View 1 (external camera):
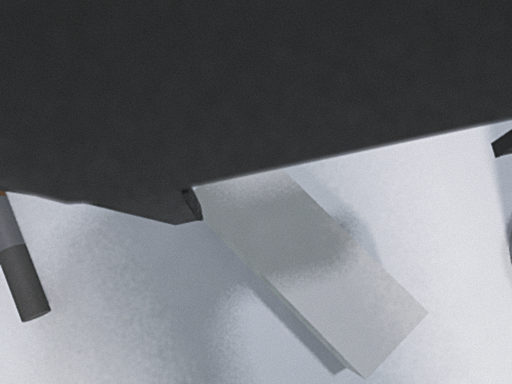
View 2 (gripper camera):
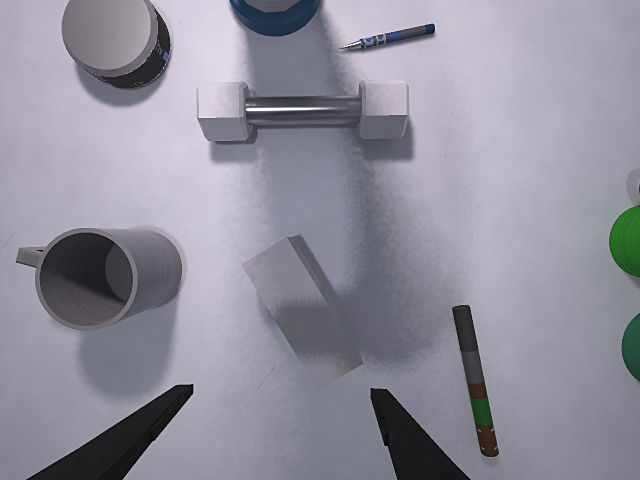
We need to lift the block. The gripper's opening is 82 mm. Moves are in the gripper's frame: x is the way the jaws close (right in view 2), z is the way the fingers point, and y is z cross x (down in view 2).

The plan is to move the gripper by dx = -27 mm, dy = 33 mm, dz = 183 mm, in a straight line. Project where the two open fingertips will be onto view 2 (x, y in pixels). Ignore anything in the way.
(233, 340) and (317, 342)

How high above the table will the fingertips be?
-3 mm

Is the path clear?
No

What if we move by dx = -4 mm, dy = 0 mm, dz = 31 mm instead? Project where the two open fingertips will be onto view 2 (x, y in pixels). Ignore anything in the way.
(206, 363) and (354, 366)

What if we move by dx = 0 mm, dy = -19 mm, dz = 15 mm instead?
(205, 338) and (367, 342)

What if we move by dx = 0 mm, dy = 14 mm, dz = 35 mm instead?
(216, 386) and (361, 389)

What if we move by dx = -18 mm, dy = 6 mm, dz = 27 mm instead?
(179, 377) and (330, 380)

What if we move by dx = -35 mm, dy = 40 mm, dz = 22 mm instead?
(142, 444) and (297, 448)

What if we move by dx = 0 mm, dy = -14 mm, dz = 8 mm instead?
(200, 352) and (368, 355)

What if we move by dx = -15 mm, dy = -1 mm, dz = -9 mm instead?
(153, 393) and (339, 397)

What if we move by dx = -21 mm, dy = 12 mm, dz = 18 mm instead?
(165, 395) and (323, 398)
